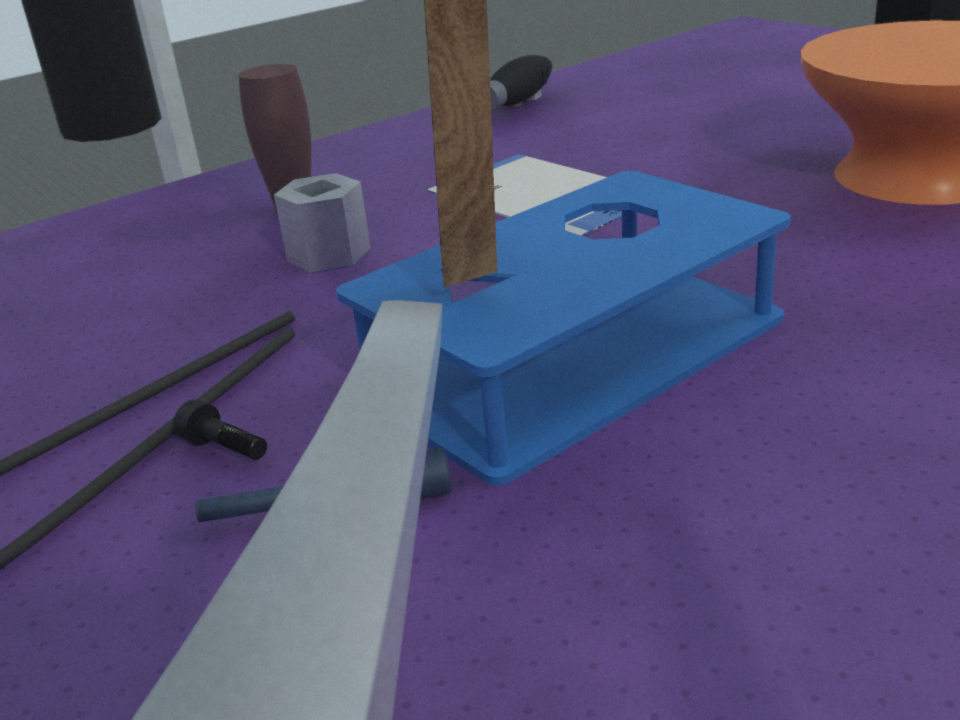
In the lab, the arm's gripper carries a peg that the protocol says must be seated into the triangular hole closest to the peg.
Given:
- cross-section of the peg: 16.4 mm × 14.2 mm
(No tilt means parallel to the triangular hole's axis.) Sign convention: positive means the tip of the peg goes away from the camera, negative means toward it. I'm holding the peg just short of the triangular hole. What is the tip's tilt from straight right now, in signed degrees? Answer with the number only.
-3
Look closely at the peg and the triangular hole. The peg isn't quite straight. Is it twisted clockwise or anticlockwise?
clockwise
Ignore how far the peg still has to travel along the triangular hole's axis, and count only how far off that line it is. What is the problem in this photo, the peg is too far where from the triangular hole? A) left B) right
A
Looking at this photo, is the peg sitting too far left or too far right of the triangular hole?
It's sitting too far left.
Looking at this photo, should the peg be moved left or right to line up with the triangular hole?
It should be moved right.
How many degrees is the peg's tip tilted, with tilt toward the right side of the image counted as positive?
-3°
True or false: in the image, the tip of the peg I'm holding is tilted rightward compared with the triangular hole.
False
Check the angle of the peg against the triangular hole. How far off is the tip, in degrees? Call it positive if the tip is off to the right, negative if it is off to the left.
-3°
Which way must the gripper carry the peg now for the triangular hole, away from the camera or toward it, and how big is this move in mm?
Away from the camera, 6.2 mm.
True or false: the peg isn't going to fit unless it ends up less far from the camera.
False
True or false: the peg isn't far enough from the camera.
True
